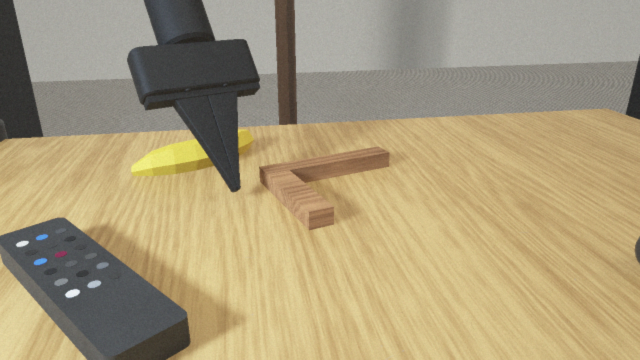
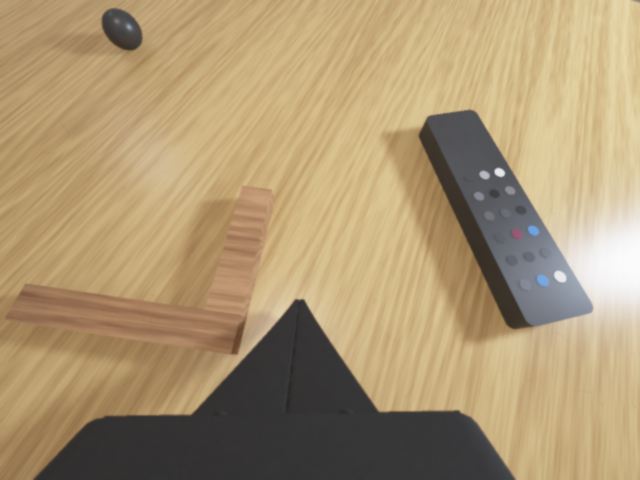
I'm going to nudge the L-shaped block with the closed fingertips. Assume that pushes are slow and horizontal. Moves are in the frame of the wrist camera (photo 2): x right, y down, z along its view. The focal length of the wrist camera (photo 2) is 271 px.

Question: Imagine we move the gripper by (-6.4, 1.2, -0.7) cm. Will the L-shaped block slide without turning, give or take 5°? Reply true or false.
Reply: false

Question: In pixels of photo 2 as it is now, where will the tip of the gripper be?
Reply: (188, 328)

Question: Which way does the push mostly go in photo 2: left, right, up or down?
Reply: left

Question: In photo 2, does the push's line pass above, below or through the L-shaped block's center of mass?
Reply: Below it

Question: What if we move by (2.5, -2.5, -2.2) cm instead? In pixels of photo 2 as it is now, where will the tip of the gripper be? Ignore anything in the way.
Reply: (343, 268)

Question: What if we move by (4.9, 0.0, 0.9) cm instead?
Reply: (377, 302)

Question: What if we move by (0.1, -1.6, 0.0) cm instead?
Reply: (301, 278)
